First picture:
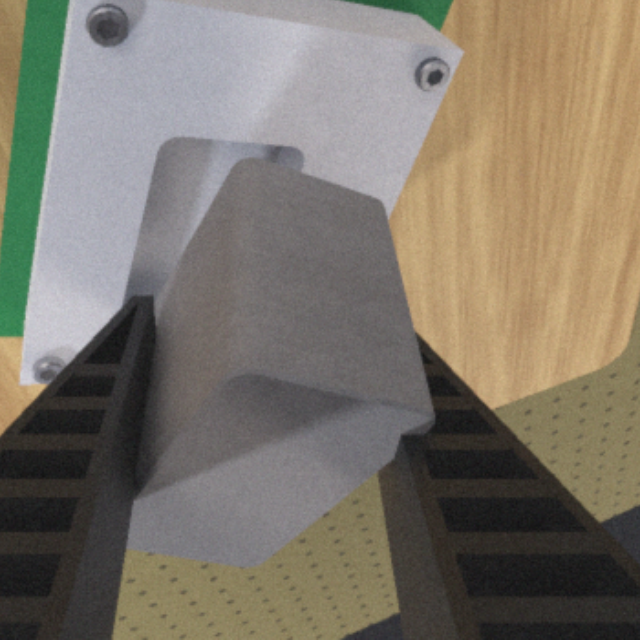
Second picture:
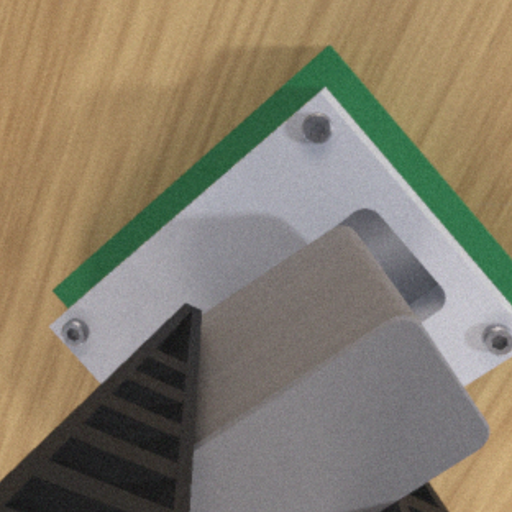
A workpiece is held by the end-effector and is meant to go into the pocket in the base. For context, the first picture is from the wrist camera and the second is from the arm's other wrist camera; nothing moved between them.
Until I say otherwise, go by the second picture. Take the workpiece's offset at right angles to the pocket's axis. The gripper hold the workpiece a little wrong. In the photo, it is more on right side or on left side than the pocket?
Left side

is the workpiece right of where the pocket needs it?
no

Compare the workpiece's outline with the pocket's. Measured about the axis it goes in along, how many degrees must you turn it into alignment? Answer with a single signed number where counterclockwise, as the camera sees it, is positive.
+8 degrees

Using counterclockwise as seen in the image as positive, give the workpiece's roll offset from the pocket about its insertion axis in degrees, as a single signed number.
-8

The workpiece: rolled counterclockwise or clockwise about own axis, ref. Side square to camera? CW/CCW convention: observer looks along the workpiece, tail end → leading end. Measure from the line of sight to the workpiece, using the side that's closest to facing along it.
Counterclockwise

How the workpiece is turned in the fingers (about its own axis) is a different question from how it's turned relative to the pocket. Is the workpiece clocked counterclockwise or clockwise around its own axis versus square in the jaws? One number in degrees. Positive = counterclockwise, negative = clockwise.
-24
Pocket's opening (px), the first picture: (203, 259)
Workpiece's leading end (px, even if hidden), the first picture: (249, 276)
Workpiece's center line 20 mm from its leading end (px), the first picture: (248, 375)
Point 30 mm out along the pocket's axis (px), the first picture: (235, 385)
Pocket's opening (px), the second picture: (310, 324)
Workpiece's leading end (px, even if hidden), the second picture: (269, 341)
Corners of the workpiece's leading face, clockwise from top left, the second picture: (123, 367), (345, 221), (409, 316), (199, 451)
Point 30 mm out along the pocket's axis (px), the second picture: (297, 403)
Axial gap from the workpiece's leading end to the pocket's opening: 11 mm
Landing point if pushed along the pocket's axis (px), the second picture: (276, 318)
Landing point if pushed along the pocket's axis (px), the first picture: (237, 239)

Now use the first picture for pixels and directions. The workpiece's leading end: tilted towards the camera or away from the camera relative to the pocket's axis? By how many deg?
3° towards
